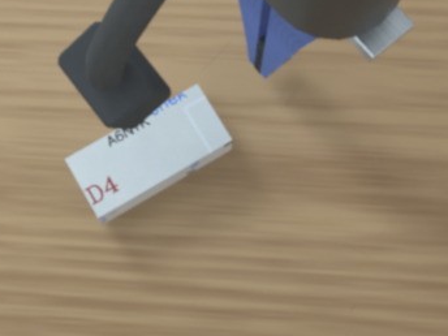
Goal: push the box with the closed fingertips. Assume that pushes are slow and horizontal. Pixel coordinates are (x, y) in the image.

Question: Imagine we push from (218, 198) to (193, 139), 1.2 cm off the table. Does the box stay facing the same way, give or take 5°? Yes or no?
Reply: No
